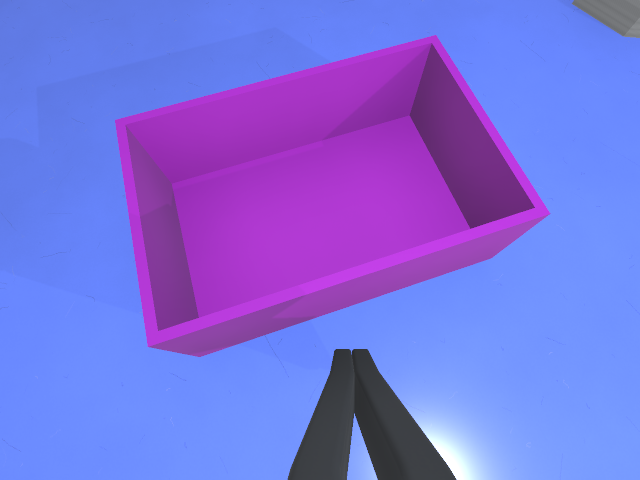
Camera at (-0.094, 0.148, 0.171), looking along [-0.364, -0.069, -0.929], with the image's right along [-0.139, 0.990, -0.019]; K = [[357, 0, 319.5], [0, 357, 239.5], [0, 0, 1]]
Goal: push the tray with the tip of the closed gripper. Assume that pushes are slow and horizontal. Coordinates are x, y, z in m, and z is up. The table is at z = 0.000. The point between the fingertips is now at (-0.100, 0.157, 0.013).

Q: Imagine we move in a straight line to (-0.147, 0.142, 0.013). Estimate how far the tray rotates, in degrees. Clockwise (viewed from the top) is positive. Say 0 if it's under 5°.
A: 0
